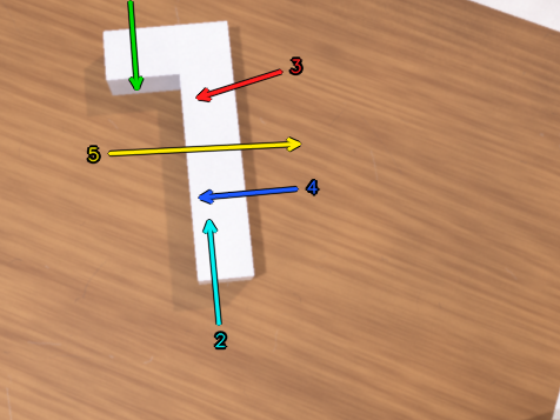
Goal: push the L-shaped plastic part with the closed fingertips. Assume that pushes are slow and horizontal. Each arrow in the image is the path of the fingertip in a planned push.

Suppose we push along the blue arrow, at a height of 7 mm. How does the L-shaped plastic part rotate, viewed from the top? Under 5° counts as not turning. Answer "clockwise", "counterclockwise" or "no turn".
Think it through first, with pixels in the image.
The push goes from (296, 188) to (201, 197).
In the image, it goes mostly left.
The center of mass is at (197, 131).
The push's line passes below the center of mass.
Pushing left, below the center of mass, turns it clockwise.
Answer: clockwise
